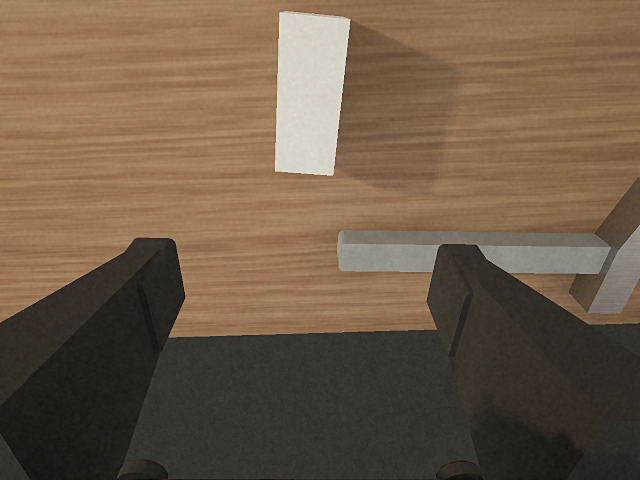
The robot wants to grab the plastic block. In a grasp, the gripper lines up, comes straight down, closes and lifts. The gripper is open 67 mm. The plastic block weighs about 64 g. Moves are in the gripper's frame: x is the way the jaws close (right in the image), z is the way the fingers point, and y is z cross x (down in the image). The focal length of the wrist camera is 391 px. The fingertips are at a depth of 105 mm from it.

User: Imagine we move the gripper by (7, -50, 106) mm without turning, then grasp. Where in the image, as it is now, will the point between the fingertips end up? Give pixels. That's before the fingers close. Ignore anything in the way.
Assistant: (328, 36)

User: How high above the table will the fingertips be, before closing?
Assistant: 21 mm

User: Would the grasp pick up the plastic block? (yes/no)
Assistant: yes

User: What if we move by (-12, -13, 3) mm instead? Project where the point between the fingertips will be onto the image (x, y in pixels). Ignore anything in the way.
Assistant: (262, 222)

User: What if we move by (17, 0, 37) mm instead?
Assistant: (356, 210)

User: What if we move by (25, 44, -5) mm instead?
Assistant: (383, 398)

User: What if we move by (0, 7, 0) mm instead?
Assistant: (307, 294)

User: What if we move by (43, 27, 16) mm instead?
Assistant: (432, 311)

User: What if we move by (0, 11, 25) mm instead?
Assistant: (308, 256)

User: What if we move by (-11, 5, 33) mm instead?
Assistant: (276, 227)

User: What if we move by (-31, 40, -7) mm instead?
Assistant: (203, 389)
